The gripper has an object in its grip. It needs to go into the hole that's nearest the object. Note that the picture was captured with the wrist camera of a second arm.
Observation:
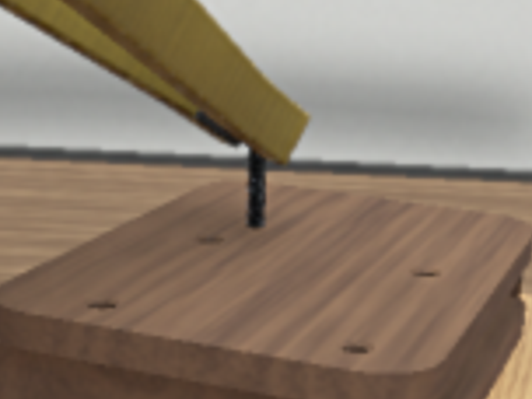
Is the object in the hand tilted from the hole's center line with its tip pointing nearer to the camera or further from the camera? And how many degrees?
Hard to tell from this view: somewhere between 2° nearer and 39° further. A closer look or another angle would help.
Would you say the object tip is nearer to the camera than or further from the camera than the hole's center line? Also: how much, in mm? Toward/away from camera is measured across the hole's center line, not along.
Hard to tell from this view: somewhere between 2 mm further and 16 mm further. I'd look again from closer, or from another side.
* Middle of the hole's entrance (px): x=209, y=239
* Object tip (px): x=255, y=225
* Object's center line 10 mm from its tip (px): x=256, y=187
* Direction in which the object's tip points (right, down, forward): [-0.05, 0.90, 0.42]
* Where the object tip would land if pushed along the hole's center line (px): x=255, y=231
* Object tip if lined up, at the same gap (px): x=209, y=233
